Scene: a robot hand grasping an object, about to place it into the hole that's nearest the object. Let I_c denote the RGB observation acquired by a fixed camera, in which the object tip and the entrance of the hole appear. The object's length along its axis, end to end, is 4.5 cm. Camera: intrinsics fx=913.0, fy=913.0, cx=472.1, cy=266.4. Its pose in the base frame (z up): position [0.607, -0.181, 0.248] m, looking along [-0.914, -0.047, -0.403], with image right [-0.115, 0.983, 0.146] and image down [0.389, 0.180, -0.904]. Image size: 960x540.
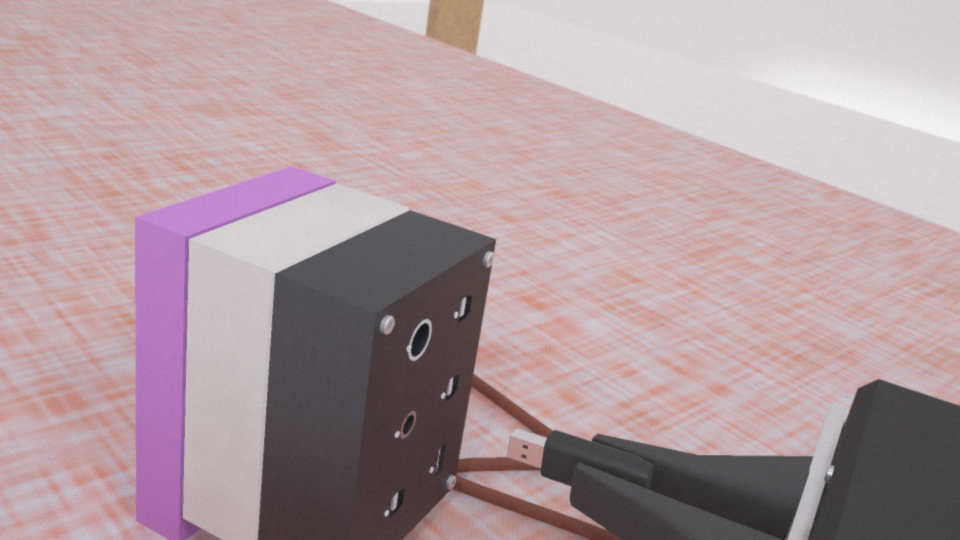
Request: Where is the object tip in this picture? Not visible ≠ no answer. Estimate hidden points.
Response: [512, 440]
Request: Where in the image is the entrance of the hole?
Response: [452, 387]
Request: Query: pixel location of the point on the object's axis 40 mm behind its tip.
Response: [632, 480]
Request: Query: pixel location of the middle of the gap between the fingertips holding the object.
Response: [581, 468]
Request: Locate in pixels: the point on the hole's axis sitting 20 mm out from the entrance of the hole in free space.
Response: [504, 408]
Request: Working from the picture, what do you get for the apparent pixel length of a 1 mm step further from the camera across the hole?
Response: 1.0
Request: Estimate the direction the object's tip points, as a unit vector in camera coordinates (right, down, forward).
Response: [-0.90, -0.24, 0.36]
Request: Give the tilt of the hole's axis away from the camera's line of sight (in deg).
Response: 69 degrees
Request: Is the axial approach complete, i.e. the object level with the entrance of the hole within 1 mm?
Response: no
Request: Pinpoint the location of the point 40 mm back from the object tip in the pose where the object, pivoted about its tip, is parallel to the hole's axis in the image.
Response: [628, 490]
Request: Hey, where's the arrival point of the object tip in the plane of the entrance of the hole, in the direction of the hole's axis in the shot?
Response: [438, 409]
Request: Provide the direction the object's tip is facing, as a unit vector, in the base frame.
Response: [-0.32, -0.94, -0.06]
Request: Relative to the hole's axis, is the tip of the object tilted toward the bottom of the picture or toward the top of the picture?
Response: down
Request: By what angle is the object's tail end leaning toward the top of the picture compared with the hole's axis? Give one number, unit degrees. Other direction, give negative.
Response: 4
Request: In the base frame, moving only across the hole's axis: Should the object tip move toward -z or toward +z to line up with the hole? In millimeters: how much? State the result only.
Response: +z, 4.5 mm
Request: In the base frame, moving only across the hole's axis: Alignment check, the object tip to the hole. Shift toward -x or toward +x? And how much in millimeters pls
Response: -x, 8.1 mm
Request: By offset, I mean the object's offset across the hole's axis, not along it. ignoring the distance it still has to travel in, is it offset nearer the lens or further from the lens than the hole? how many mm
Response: nearer the lens, 4.6 mm
